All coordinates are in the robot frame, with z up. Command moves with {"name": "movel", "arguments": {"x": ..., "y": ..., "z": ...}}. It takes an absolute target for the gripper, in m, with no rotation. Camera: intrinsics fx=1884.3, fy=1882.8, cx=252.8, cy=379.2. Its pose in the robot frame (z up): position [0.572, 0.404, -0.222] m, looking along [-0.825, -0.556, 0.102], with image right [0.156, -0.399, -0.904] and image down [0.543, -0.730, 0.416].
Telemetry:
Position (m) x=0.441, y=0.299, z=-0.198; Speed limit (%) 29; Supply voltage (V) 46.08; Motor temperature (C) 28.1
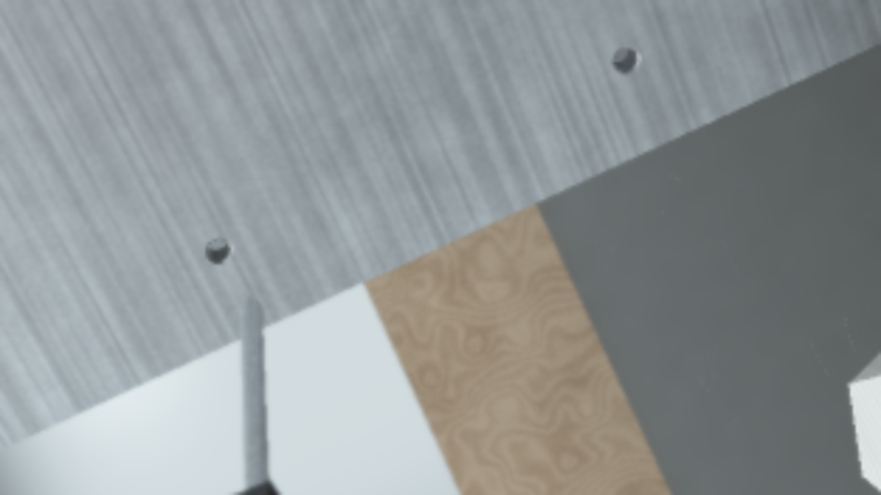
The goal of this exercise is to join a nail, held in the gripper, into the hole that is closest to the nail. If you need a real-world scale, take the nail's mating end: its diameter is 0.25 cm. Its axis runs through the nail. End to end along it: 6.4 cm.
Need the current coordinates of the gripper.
x=0.441, y=0.299, z=-0.198
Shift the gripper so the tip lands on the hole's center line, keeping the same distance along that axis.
{"name": "movel", "arguments": {"x": 0.441, "y": 0.300, "z": -0.196}}
